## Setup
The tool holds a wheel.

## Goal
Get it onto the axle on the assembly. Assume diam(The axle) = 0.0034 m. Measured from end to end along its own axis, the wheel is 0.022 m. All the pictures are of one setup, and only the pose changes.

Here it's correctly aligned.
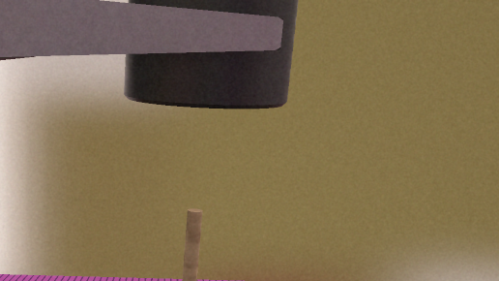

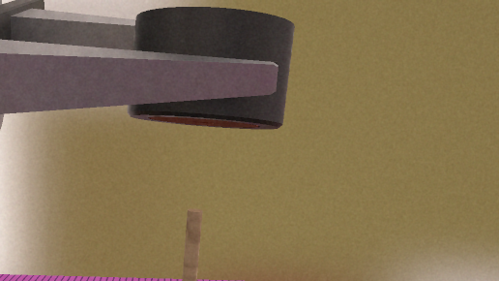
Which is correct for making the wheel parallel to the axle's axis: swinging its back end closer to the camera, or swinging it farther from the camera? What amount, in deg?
9.3° closer
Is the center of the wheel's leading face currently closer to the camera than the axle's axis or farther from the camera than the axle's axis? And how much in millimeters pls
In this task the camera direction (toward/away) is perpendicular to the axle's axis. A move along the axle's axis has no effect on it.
6.4 mm farther
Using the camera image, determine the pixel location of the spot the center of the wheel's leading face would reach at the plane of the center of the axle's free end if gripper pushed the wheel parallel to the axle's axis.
(196, 204)
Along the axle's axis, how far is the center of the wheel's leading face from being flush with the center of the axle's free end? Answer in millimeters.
19.1 mm

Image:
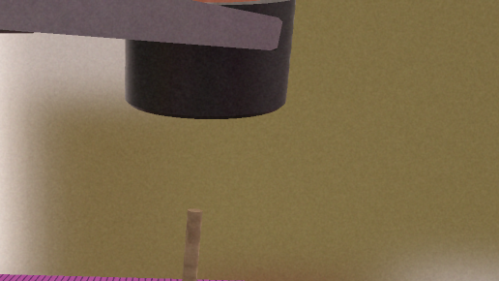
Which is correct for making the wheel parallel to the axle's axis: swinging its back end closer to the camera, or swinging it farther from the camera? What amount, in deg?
7.5° farther
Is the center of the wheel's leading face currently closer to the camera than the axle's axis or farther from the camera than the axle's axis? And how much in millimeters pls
2.4 mm farther
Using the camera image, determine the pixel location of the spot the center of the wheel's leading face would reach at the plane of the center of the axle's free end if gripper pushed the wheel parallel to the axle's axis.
(195, 208)
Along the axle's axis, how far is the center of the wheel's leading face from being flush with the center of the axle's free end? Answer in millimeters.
24.1 mm

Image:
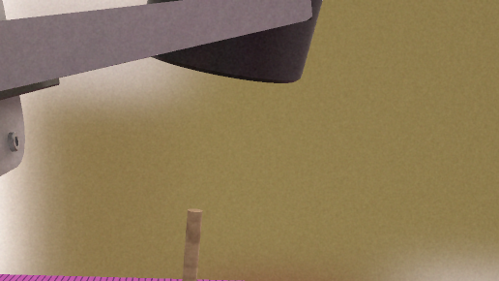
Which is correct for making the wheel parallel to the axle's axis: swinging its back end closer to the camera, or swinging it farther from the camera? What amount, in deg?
5.4° farther
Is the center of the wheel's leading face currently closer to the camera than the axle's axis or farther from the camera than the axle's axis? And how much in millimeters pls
0.1 mm closer
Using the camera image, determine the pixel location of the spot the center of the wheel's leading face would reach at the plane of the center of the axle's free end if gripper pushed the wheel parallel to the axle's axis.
(205, 211)
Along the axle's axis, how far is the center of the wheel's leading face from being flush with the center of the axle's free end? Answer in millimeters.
32.3 mm

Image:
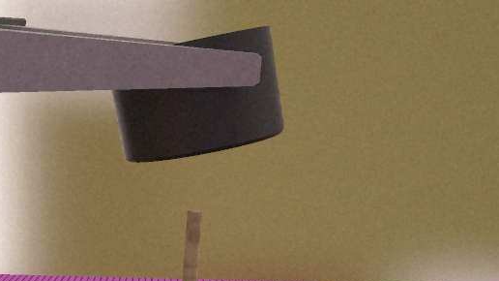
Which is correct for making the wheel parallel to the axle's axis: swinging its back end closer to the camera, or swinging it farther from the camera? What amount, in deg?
2.1° closer
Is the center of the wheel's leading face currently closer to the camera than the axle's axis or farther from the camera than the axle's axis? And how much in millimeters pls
1.2 mm closer
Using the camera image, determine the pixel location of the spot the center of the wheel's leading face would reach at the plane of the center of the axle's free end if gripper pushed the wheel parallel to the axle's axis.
(197, 211)
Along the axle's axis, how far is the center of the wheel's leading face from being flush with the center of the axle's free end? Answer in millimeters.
14.8 mm

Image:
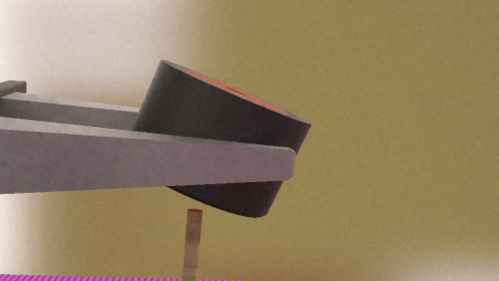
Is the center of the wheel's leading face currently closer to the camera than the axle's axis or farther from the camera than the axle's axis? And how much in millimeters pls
0.9 mm closer
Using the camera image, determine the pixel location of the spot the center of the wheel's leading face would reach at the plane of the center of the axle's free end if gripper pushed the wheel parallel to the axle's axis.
(190, 210)
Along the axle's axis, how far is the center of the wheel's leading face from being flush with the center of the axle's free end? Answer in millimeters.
6.2 mm

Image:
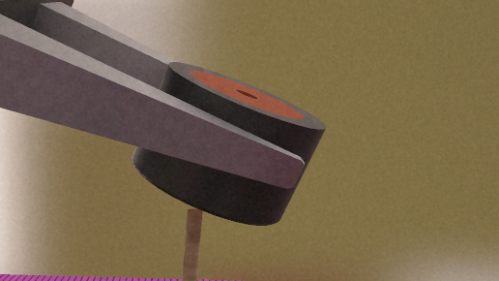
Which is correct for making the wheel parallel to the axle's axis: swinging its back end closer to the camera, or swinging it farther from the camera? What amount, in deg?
4.5° farther
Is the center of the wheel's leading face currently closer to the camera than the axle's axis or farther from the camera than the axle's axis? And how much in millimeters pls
4.2 mm closer
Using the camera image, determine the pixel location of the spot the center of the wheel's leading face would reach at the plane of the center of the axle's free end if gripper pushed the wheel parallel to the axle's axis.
(202, 215)
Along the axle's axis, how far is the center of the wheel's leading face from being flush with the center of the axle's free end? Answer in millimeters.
5.9 mm

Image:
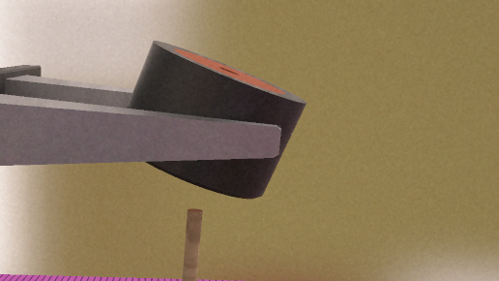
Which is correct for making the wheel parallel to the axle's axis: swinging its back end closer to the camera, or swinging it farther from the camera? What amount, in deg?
2.0° farther
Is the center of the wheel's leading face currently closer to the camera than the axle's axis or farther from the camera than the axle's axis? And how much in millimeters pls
0.6 mm closer
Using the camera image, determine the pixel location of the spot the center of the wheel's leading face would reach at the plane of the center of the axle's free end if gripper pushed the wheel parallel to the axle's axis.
(185, 210)
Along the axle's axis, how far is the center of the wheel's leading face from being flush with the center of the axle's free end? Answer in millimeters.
10.2 mm
